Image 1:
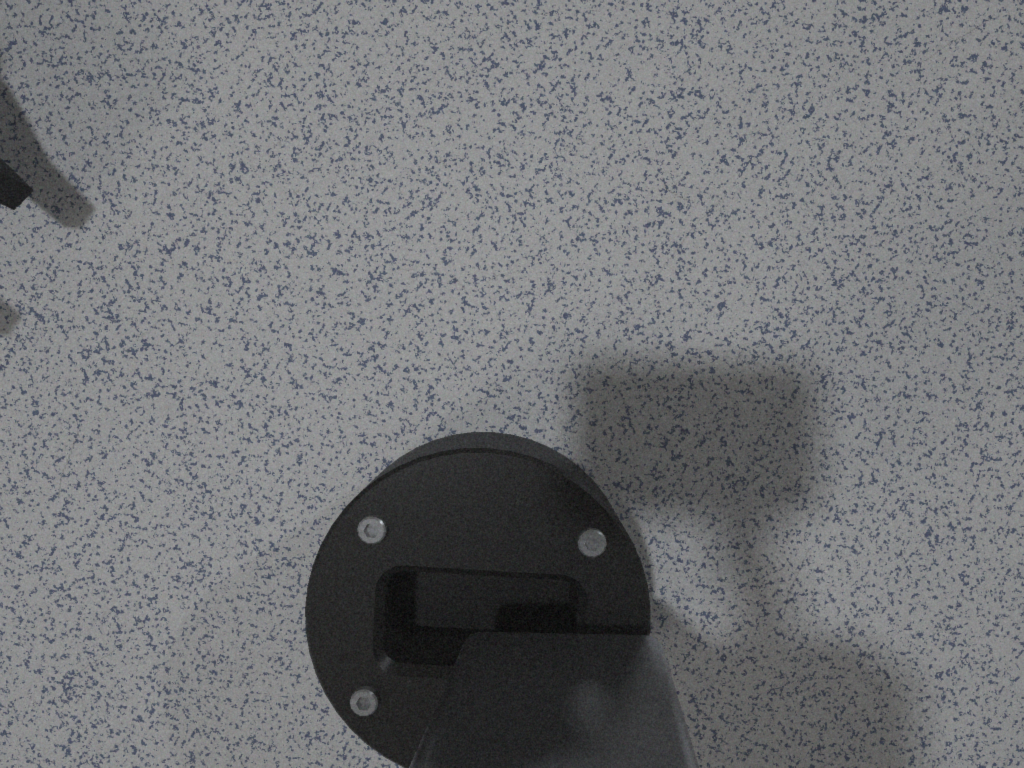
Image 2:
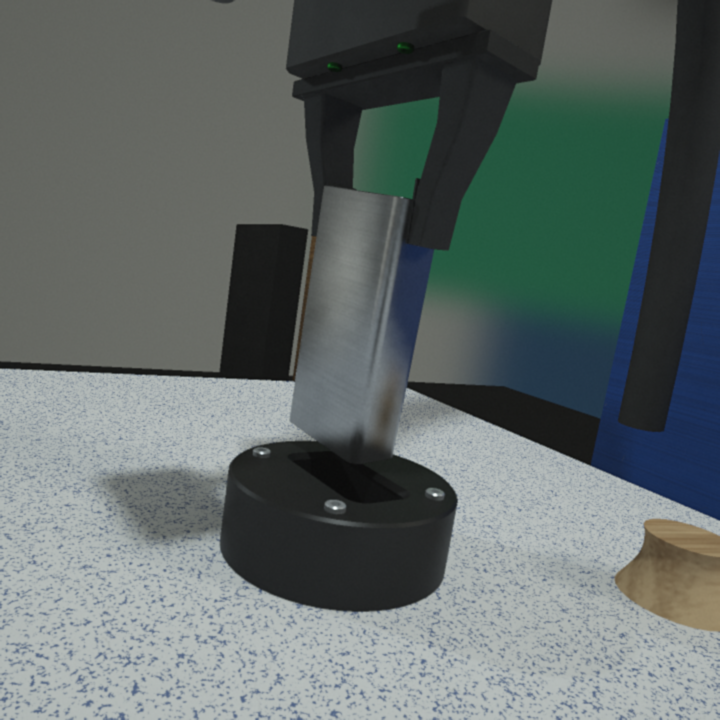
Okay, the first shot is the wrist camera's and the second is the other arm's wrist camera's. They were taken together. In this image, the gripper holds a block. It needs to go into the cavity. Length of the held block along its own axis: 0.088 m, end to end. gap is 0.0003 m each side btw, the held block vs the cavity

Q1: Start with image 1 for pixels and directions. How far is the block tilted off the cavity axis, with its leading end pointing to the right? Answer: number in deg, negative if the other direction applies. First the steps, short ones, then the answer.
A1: Leading end at (562, 681)
20 mm back along its center line: (559, 734)
If it were straight, that would be at (570, 740)
The difference has a component of 11.0 px to the left
At about 5.51 px/mm, that's 11.0 / 5.51 = 2.0 mm
Its tail end leans asin(2.0 / 20) = 6° that way, so its leading end points to the right
Answer: 6

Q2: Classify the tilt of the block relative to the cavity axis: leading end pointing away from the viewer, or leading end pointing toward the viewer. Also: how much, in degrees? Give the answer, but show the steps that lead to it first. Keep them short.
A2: Leading end at (562, 681)
20 mm back along its center line: (559, 734)
If it were straight, that would be at (570, 740)
The difference has a component of 5.5 px toward the viewer
At about 5.29 px/mm, that's 5.5 / 5.29 = 1.0 mm
Its tail end leans asin(1.0 / 20) = 3° that way, so its leading end points away from the viewer
Answer: away, 3°

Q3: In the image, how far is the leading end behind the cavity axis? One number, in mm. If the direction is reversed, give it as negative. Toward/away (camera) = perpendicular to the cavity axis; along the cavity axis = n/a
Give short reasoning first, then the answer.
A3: Image 1: leading end at (562, 681), cavity at (479, 625)
Image 2: leading end at (338, 437), cavity at (346, 474)
Let g be the gap along the axis, d the offset away from image 1's camera, and s the offset to the right in image 1
s ≈ 17.9 mm
In image 1 it looks 8.8 mm out along the axis: 0.42 g + 0.9 d - 0.13 s = 8.8
In image 2 it looks 12.8 mm out along the axis: 0.95 g + 0.21 d + 0.25 s = 12.8
Solving: g = 6.7 mm, d = 9.2 mm
Answer: 9.2

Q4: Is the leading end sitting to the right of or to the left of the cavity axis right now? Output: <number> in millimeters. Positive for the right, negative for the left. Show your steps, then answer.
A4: Leading end at (562, 681), cavity at (479, 625)
Gap along the axis ≈ 6.8 mm
Pushed straight in, it lands at (560, 664)
Its miss has a component of 80.2 px to the right
Scale that way ≈ 4.47 px/mm
Offset = 80.2 / 4.47 = 17.9 mm
Answer: 17.9

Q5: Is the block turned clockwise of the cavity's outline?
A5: No.

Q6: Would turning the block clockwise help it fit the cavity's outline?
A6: Yes.
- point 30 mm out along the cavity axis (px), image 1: (469, 701)
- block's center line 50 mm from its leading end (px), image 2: (361, 306)
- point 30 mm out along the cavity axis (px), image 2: (359, 389)
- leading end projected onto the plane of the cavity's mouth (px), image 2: (336, 455)
